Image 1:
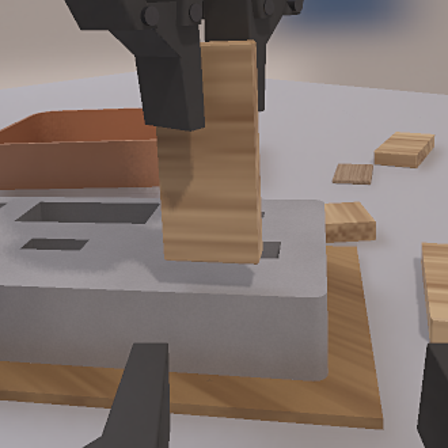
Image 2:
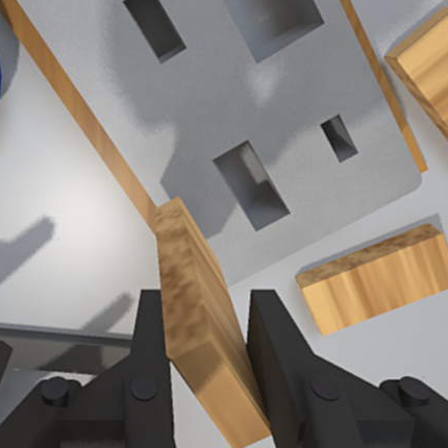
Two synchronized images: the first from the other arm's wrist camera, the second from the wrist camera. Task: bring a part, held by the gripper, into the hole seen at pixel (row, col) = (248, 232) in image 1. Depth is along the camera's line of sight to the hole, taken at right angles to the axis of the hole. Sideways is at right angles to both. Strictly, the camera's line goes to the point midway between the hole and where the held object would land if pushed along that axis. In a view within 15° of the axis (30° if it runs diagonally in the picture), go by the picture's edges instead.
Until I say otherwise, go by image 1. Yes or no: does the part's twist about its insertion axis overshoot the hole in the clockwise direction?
Yes
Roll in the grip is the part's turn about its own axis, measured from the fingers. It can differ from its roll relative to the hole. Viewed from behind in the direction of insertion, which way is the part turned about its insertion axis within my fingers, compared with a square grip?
Anticlockwise
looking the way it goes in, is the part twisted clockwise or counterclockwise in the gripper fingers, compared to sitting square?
counterclockwise
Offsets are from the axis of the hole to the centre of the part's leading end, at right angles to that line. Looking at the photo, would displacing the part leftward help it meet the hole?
No
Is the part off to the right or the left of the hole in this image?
The left
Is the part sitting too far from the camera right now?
No
